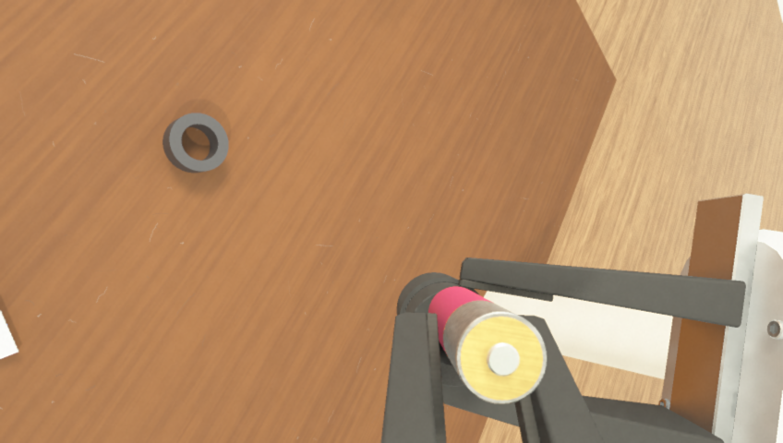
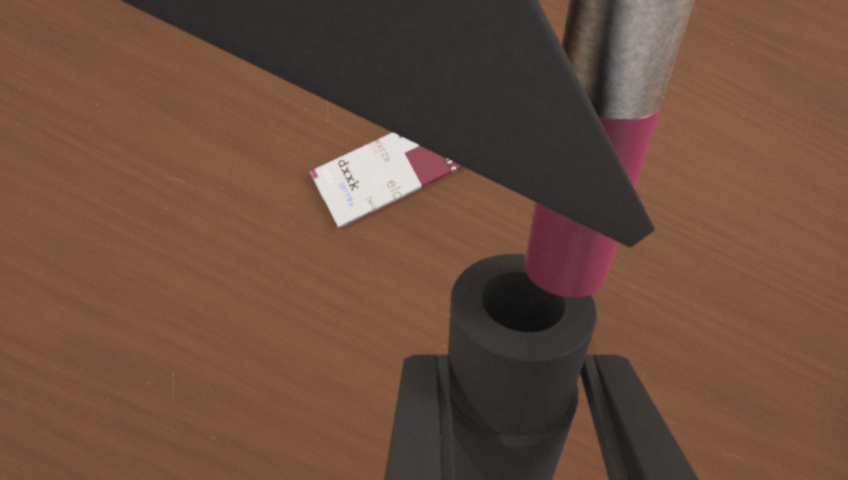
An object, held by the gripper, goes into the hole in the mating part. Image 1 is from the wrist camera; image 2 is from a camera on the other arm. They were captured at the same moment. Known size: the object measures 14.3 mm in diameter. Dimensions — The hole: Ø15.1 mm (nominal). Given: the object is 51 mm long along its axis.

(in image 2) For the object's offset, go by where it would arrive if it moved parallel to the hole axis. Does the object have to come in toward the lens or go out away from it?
in
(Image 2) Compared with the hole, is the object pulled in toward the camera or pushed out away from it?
Pushed out
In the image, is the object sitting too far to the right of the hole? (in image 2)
Yes
